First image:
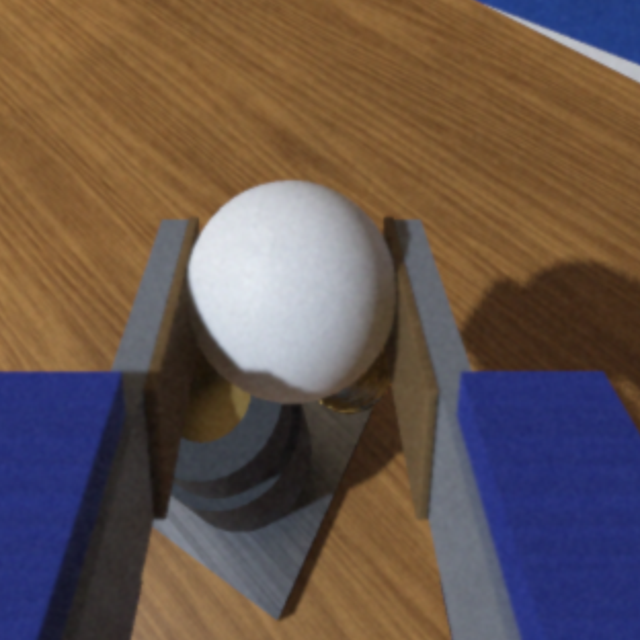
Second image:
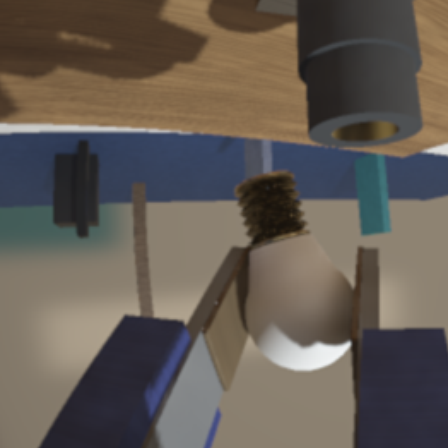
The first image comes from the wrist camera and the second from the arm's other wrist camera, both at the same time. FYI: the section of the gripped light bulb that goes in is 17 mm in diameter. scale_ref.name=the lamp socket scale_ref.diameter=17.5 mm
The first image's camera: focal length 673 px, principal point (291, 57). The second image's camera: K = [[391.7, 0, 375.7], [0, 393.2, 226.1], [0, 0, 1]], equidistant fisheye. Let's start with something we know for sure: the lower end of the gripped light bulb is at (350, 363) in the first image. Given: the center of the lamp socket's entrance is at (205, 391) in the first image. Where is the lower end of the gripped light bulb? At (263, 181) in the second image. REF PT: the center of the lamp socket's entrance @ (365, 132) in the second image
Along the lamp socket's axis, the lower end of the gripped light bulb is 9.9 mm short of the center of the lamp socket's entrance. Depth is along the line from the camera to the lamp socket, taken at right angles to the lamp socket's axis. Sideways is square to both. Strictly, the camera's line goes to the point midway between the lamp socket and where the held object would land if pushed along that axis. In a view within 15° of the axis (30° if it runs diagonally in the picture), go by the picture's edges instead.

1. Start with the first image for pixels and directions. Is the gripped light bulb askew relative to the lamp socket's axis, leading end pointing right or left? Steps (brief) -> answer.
Leading end at (350, 363)
50 mm back along its center line: (257, 241)
If it were straight, that would be at (339, 234)
The difference has a component of 77.6 px left
At about 8.02 px/mm, that's 77.6 / 8.02 = 9.7 mm
Its back end leans asin(9.7 / 50) = 11° that way, so its leading end points right
So: Right
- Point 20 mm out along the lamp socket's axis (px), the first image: (183, 356)
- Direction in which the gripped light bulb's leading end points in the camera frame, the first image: [0.30, 0.63, 0.72]
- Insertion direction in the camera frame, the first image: [0.09, 0.66, 0.75]
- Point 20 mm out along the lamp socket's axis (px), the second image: (372, 208)
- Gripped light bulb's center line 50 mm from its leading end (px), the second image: (319, 364)
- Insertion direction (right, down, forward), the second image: [-0.09, -0.99, 0.06]
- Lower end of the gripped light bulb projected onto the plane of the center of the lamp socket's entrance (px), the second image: (262, 145)
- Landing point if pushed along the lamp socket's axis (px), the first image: (351, 380)

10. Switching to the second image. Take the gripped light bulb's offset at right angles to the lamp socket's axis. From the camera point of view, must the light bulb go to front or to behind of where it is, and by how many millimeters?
To front, 5.1 mm

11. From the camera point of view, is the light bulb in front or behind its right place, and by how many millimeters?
Behind, 5.1 mm
